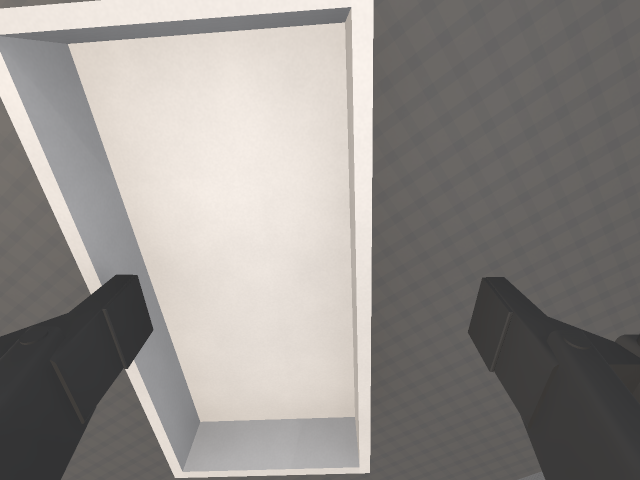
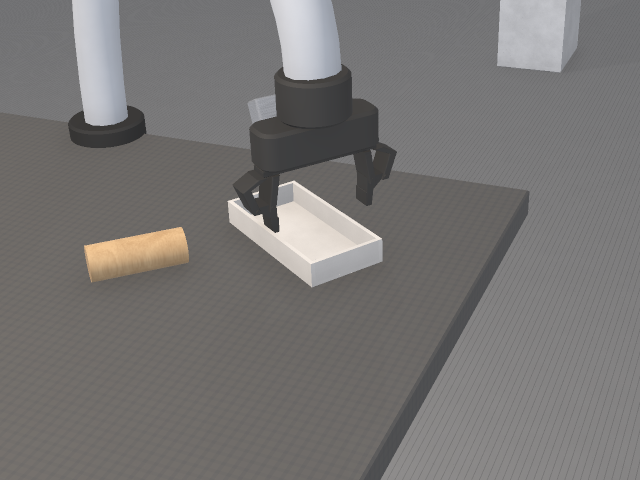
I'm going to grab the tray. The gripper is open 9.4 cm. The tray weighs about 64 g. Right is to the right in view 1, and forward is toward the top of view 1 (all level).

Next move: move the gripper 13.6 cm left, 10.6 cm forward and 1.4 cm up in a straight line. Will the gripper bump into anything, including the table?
Yes.
